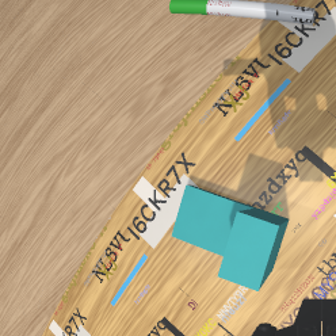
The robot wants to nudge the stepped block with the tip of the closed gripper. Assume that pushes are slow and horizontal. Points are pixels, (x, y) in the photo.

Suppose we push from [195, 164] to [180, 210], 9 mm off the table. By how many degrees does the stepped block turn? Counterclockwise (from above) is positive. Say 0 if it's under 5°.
26

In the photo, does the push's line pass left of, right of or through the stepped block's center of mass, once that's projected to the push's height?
Left of it

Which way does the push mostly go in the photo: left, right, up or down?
down
